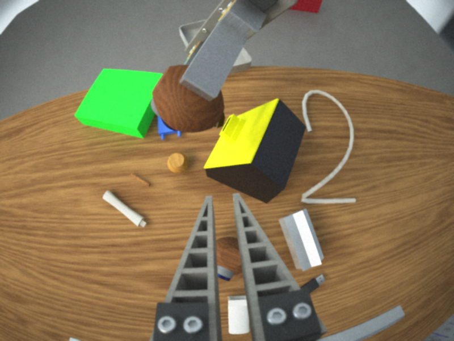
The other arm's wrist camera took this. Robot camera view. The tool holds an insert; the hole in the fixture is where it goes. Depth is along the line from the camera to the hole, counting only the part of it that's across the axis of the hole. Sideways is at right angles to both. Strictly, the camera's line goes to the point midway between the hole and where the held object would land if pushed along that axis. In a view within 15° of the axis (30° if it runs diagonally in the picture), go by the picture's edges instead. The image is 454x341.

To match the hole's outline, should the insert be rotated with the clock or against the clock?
with
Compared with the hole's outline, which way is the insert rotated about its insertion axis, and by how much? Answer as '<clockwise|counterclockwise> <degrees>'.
counterclockwise 16
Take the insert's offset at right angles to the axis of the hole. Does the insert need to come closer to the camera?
No.
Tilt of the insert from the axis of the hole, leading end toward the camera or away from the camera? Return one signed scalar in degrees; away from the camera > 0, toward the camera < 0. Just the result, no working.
9
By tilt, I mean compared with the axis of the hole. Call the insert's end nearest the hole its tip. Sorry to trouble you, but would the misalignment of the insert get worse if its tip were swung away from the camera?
Yes
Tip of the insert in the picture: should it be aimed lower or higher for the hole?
lower
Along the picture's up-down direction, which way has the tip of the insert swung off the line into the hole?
Upward
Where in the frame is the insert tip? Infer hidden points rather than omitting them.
(223,122)
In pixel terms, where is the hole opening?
(226,124)
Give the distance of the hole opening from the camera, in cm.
23.4 cm
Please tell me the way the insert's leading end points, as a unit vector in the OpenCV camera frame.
[0.73, 0.42, 0.54]
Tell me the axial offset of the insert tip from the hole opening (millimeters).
23
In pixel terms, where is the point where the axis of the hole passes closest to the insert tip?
(210,111)
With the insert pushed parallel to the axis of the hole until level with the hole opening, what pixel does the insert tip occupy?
(245,139)
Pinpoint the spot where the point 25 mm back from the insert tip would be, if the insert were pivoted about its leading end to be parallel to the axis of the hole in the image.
(198,102)
